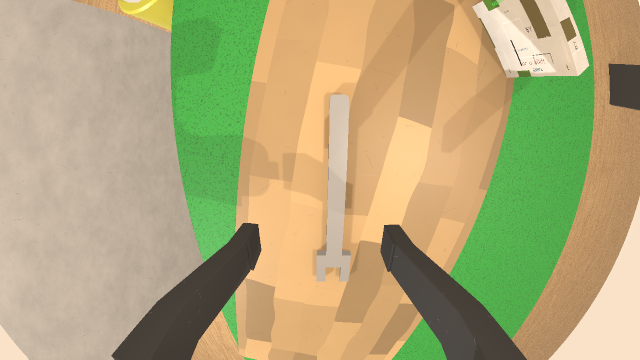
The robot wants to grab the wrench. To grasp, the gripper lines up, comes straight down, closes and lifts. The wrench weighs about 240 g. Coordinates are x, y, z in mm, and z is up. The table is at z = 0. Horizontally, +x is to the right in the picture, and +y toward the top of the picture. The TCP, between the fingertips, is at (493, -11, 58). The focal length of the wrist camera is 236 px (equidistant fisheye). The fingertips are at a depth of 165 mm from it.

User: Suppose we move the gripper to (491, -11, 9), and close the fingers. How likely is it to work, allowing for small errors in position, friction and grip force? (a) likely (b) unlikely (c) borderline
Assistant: c
